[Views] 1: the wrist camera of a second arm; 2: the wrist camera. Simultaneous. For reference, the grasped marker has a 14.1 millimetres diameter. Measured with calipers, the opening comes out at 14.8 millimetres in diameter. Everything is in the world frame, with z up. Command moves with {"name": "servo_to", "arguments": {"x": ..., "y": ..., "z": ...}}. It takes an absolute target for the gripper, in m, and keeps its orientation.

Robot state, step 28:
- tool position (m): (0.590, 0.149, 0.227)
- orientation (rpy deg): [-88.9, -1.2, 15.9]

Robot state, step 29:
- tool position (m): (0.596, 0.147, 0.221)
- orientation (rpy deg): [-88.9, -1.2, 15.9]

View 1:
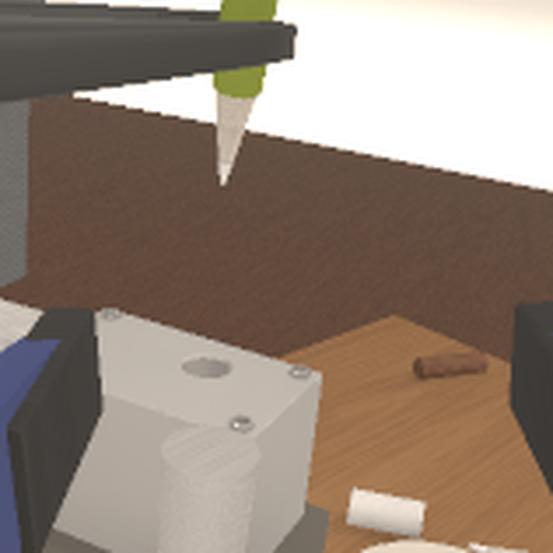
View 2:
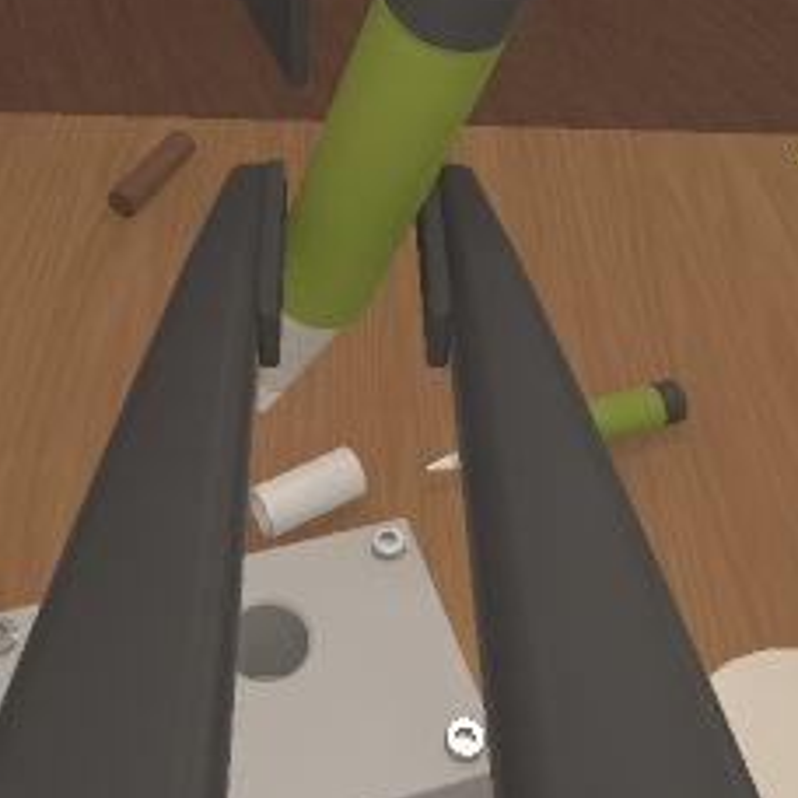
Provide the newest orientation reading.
[-88.9, -1.2, 15.9]
